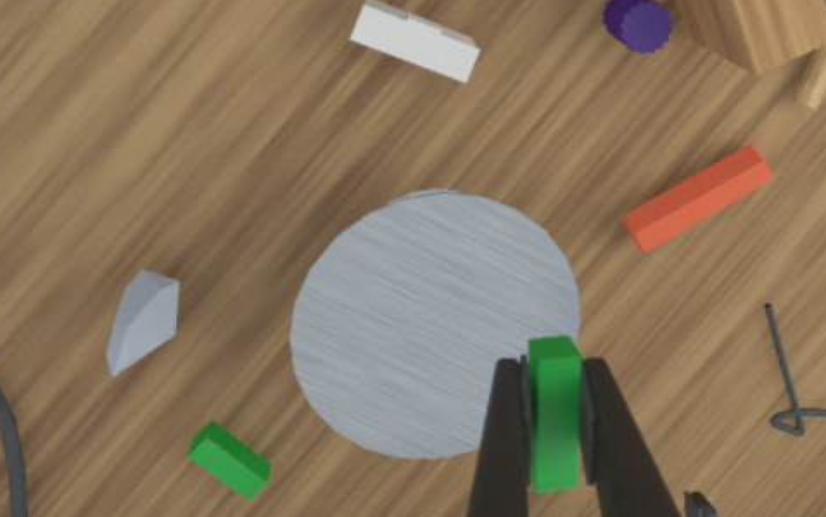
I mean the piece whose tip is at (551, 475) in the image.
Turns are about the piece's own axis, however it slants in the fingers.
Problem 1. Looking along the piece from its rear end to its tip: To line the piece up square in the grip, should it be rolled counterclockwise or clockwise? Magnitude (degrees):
Clockwise, 12°

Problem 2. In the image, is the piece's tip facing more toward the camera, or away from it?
Away
